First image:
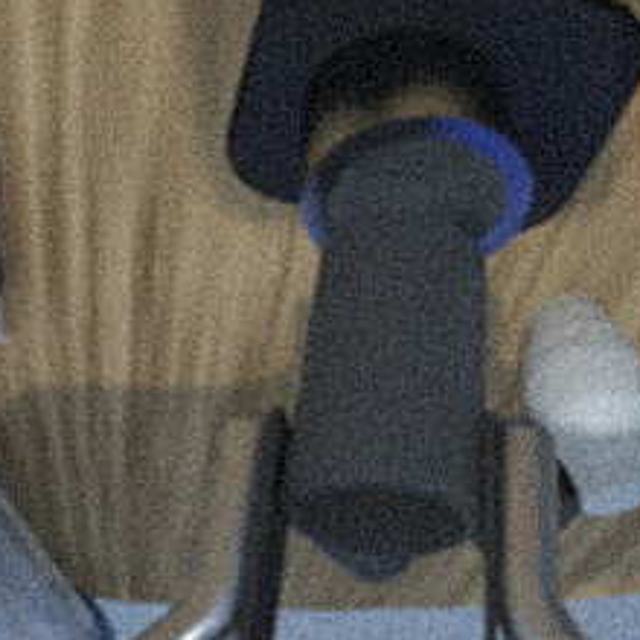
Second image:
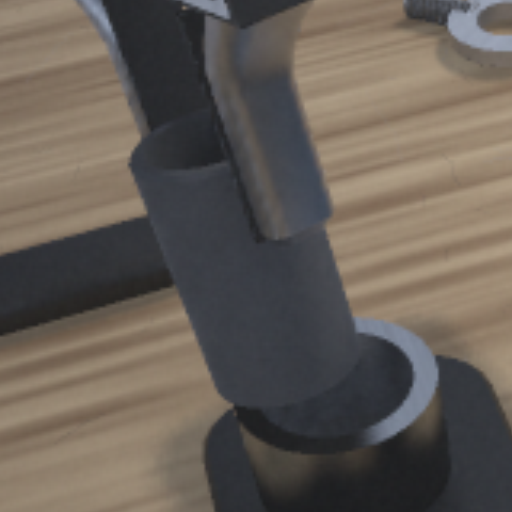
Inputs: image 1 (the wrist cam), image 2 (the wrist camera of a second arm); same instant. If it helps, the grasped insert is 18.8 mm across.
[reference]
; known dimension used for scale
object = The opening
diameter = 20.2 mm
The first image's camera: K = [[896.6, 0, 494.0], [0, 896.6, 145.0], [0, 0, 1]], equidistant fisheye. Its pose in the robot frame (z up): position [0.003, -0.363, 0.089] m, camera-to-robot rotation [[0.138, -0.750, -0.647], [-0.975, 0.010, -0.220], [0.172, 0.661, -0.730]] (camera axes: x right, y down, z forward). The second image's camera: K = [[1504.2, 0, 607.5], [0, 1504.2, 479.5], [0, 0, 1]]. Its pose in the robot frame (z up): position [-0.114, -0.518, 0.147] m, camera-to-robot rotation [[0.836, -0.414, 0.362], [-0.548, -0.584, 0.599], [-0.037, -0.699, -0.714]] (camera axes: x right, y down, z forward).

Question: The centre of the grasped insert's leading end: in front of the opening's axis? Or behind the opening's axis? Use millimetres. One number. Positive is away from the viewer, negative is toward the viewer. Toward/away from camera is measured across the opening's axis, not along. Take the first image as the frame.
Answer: +5
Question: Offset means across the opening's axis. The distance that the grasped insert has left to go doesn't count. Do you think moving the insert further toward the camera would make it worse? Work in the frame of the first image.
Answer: No
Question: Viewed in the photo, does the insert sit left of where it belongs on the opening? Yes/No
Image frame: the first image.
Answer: Yes
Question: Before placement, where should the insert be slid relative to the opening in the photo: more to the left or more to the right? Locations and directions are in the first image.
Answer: It should be slid more to the right.
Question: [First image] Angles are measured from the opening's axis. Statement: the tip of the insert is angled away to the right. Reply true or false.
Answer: true
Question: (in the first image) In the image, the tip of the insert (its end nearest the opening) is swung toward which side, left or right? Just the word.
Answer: right
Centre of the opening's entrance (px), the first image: (417, 205)
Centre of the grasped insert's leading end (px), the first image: (403, 265)
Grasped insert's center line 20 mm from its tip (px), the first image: (390, 420)
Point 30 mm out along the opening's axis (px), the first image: (456, 439)
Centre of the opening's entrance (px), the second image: (335, 382)
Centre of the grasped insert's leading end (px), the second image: (288, 363)
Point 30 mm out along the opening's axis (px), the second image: (292, 186)
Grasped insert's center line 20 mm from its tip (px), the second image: (239, 223)
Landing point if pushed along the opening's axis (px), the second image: (294, 390)
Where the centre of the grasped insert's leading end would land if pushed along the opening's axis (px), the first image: (399, 236)
